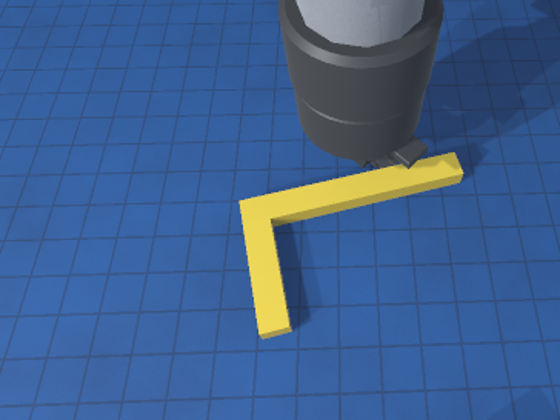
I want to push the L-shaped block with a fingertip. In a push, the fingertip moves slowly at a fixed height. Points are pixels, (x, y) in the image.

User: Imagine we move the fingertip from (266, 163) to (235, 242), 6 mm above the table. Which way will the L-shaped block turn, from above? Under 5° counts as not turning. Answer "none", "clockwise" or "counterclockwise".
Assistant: counterclockwise

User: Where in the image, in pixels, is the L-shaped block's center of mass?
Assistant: (328, 216)

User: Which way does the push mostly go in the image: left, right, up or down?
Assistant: down
